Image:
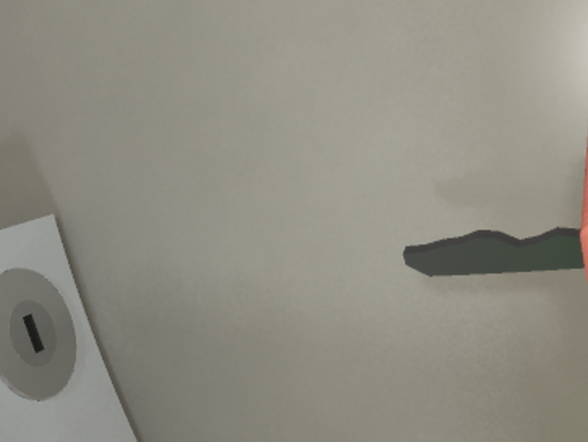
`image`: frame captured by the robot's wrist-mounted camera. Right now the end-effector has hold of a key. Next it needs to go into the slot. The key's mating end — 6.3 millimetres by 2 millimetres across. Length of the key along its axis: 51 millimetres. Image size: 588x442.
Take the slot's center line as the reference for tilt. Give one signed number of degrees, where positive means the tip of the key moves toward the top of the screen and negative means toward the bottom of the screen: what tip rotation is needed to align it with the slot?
-11
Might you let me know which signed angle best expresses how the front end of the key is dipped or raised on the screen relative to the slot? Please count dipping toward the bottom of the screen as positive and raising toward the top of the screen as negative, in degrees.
-11°
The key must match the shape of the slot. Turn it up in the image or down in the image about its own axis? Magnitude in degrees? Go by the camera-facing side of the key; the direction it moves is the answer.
21° up
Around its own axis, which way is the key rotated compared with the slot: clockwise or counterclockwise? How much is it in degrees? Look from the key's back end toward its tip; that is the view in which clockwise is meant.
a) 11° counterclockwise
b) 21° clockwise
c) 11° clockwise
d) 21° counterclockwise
d
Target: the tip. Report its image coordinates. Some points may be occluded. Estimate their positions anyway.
(405, 255)
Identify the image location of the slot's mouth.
(33, 333)
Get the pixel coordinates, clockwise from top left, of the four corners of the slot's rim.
(22, 317), (31, 313), (44, 349), (35, 353)
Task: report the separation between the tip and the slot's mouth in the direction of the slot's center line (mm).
79.3
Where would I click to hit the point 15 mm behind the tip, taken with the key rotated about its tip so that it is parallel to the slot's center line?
(504, 230)
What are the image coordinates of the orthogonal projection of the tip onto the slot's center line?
(403, 249)
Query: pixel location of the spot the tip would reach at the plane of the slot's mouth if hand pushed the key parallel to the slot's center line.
(34, 338)
